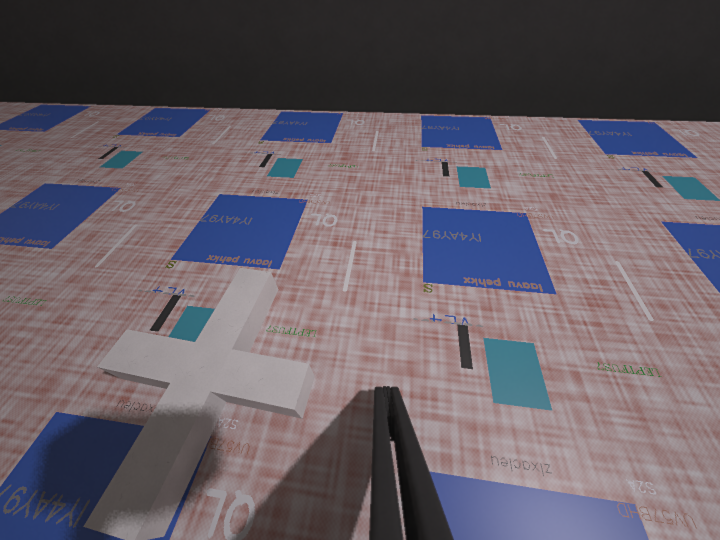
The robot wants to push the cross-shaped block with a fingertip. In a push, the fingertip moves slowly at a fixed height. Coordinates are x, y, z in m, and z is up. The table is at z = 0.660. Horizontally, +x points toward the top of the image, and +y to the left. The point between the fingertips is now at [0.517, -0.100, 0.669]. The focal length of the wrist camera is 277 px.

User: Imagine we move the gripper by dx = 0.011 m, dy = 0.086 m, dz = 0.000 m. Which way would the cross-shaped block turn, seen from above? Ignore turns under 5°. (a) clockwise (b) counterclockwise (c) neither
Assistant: c

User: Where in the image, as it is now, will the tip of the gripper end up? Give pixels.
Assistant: [234, 376]

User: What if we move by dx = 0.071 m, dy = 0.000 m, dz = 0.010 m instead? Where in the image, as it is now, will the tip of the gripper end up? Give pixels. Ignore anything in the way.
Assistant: [380, 280]
